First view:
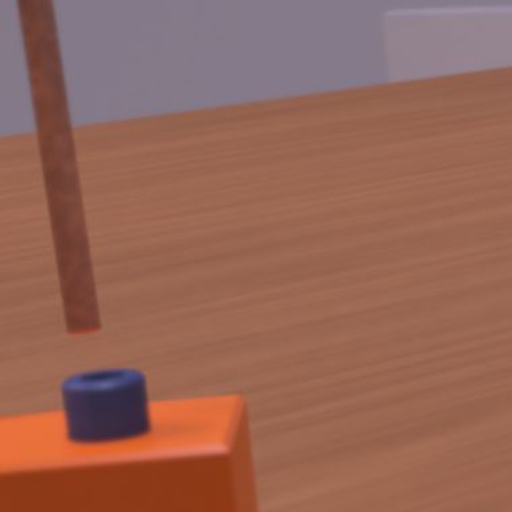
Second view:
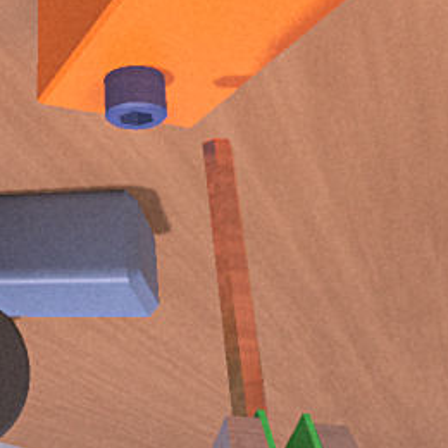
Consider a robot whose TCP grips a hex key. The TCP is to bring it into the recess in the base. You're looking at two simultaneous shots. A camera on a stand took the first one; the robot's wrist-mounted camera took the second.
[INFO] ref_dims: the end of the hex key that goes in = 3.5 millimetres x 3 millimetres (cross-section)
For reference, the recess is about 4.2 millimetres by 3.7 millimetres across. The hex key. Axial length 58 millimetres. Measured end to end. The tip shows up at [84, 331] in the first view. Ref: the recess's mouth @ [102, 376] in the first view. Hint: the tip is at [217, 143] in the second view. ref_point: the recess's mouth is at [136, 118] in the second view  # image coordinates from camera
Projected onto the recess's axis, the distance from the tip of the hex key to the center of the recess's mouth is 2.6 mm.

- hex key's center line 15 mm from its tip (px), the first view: [59, 165]
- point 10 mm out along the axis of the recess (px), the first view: [88, 262]
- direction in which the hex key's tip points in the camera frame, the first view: [0.09, 0.97, 0.23]
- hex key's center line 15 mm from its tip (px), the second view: [233, 275]
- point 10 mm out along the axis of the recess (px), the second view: [141, 201]
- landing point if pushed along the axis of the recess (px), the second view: [214, 122]
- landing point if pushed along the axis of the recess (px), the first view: [88, 360]
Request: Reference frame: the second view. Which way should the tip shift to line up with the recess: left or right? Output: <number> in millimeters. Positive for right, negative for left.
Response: -9
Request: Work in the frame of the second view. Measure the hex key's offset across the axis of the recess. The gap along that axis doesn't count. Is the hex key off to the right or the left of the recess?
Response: It's off to the right.
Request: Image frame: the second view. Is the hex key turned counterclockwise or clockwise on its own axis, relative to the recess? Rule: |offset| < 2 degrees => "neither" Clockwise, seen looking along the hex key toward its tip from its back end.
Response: counterclockwise
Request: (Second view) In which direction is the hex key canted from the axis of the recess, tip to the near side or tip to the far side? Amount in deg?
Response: 1 degree to the far side
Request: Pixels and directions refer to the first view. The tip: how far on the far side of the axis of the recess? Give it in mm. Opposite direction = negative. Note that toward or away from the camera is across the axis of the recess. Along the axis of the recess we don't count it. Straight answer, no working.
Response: 9
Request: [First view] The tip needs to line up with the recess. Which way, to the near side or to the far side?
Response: near side
